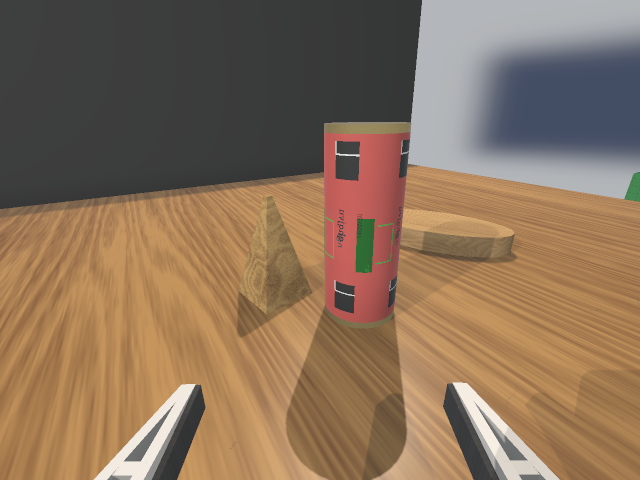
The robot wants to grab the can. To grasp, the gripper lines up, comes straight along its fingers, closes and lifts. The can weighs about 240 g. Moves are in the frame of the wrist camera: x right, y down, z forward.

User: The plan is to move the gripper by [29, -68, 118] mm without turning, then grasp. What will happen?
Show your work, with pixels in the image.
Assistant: Open fingertips: [314, 203] and [416, 202]
Their height above the table: 85 mm
Way in: clear.
The fingers overlap it by 21 mm from their tips.
Width at the pads: 51 mm
Once gripped, the pads press on it about 10° from head-on.
Weight: about 240 g
Center of mass: [362, 225]
The pads can hold that.
Answer: It's held firmly, and lifts cleanly.
